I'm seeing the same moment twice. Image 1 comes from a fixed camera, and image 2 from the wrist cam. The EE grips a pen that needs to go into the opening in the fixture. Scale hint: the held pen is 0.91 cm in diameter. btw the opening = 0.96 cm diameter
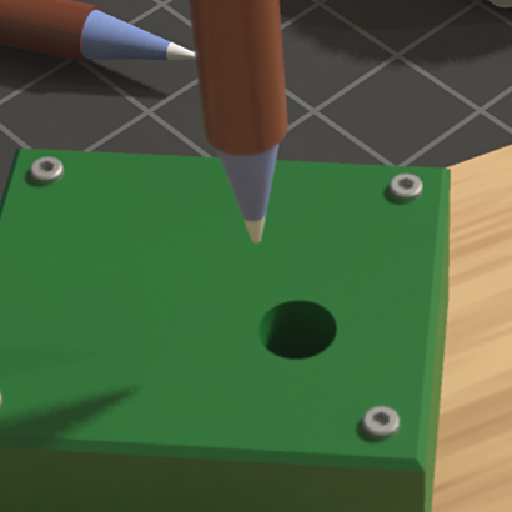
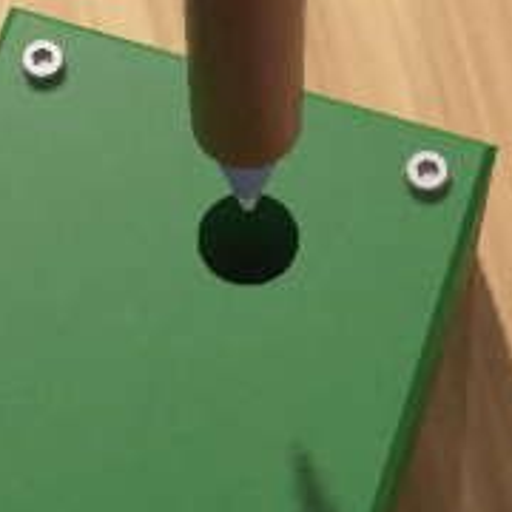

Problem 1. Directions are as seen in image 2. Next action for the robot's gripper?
Move the pen 4.0 mm away from the camera. Then guide it straight in.

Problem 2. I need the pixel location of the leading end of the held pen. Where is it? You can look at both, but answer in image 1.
[256, 240]

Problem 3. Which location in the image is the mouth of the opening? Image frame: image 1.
[297, 329]

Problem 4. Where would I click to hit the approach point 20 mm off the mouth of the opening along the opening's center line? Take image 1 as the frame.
[289, 214]

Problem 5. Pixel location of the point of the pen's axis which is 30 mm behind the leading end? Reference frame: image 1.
[237, 39]

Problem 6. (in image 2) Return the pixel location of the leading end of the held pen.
[248, 206]

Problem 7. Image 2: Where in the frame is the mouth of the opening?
[248, 238]

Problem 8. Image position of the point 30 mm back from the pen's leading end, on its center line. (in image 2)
[245, 49]

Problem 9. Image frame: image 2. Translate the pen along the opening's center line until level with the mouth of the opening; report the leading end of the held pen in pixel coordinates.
[249, 278]

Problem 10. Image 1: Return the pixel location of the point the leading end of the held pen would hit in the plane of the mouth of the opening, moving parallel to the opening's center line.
[265, 336]
